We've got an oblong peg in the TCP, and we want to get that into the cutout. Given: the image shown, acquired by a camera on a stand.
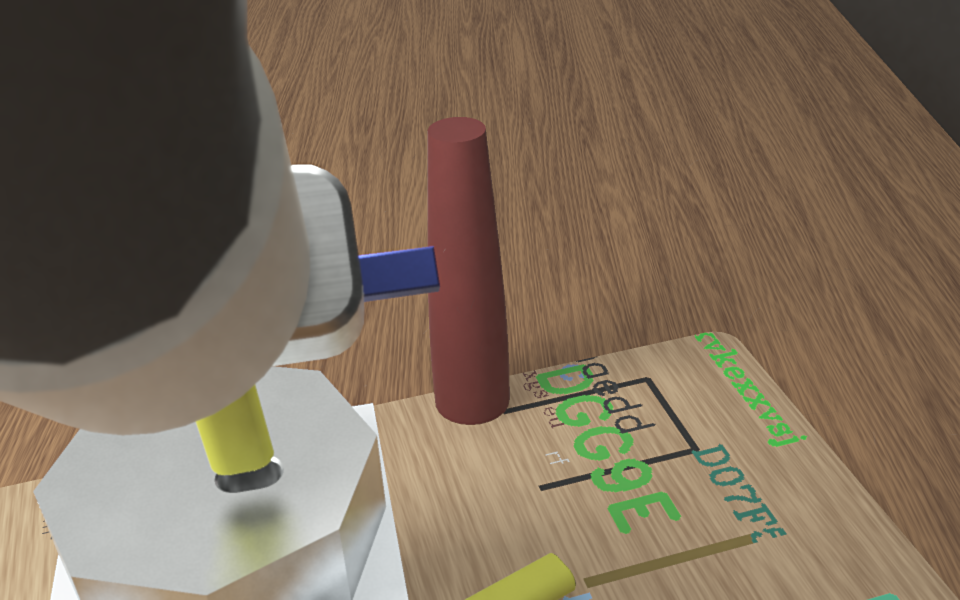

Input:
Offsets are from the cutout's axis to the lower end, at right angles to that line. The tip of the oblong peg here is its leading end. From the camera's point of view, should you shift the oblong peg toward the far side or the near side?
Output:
The far side
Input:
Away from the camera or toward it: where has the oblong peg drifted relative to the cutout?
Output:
Toward it
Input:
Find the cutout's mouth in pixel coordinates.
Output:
(249, 474)
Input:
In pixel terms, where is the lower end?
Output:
(243, 460)
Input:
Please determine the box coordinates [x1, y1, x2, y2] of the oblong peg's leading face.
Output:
[214, 446, 271, 475]
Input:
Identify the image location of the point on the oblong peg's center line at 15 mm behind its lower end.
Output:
(231, 421)
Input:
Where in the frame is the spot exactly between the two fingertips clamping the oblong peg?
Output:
(209, 346)
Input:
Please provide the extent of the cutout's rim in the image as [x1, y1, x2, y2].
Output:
[217, 457, 281, 491]
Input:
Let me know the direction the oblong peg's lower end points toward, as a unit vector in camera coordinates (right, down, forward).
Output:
[0.09, 0.81, 0.58]
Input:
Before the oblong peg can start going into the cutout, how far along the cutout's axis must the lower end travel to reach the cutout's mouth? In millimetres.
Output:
10.8 mm
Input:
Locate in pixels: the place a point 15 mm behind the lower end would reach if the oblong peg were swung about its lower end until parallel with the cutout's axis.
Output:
(233, 420)
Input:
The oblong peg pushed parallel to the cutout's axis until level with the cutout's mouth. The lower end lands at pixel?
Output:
(249, 487)
